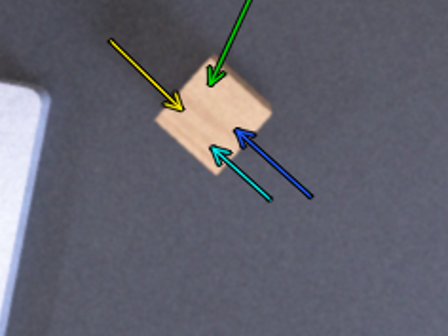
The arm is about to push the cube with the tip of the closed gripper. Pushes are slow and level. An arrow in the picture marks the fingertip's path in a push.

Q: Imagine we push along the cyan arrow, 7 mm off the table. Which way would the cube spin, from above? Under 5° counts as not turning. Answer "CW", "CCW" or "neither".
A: CW
